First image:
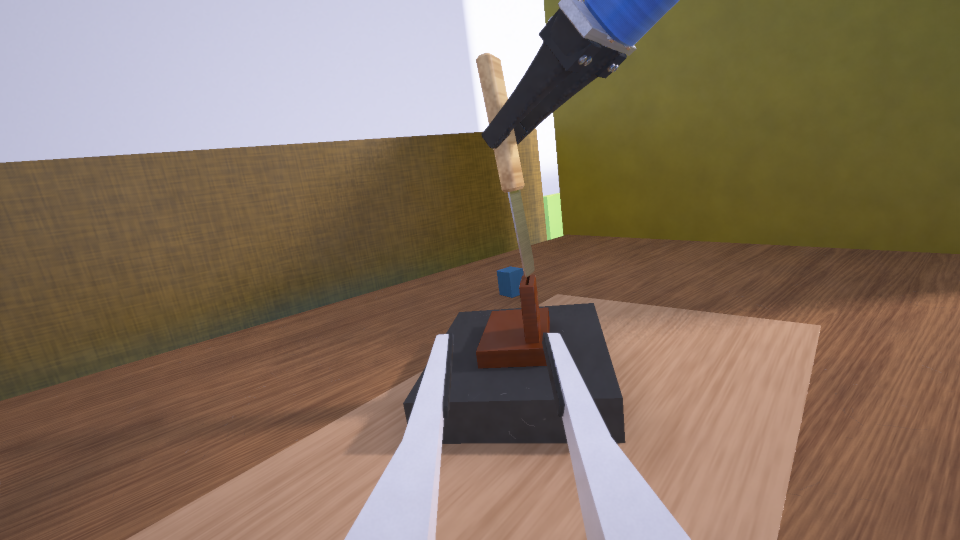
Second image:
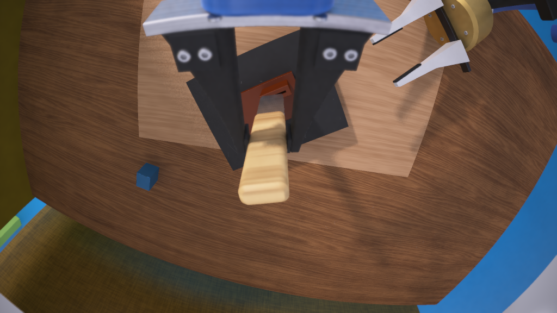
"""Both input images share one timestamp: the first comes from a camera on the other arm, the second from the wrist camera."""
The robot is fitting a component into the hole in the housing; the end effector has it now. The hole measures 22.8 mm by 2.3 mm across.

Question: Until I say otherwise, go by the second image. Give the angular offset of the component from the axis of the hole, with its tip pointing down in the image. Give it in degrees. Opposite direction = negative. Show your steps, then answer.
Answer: Tip at (272, 95)
50 mm back along its center line: (270, 113)
If it were straight, that would be at (269, 107)
The difference has a component of 5.7 px down in the image
At about 1.24 px/mm, that's 5.7 / 1.24 = 4.6 mm
Its rear end leans asin(4.6 / 50) = 5° that way, so its tip points up in the image
So: -5

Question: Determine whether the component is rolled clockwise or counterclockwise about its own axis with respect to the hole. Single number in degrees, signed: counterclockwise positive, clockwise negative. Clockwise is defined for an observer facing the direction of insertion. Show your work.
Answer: Across its tip, its midline runs from (262, 96) to (281, 94)
Matched to the hole, that would run from (263, 98) to (280, 91)
So it's rolled about 15° clockwise
So: -15

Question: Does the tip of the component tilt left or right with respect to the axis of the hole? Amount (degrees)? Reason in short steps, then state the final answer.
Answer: Tip at (272, 95)
50 mm back along its center line: (270, 113)
If it were straight, that would be at (269, 107)
The difference has a component of 0.4 px right
At about 1.29 px/mm, that's 0.4 / 1.29 = 0.3 mm
Its rear end leans asin(0.3 / 50) = 0° that way
So: 0 degrees

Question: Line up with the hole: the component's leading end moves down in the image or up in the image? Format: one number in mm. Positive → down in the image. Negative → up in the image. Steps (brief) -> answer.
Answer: Tip at (272, 95), hole at (275, 95)
Gap along the axis ≈ 4.0 mm
Pushed straight in, it lands at (272, 94)
Its miss has a component of 1.2 px up in the image
Scale that way ≈ 0.99 px/mm
Offset = 1.2 / 0.99 = 1.2 mm
So: 1.2

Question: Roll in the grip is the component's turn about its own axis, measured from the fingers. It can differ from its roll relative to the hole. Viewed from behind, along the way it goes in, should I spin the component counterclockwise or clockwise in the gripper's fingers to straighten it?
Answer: clockwise
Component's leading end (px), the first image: (530, 274)
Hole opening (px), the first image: (527, 280)
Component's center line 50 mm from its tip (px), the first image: (517, 206)
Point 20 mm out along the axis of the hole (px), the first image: (524, 253)
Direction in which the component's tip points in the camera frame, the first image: [0.21, 0.96, 0.19]
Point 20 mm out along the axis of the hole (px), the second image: (274, 99)
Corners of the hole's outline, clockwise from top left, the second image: (264, 99), (285, 90), (286, 92), (265, 101)
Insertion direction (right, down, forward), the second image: [0.01, -0.43, 0.90]
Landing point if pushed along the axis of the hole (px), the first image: (530, 279)

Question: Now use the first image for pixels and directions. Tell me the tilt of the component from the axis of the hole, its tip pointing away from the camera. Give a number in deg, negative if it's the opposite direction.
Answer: -2

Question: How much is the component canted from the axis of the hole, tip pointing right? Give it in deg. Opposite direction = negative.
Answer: 5
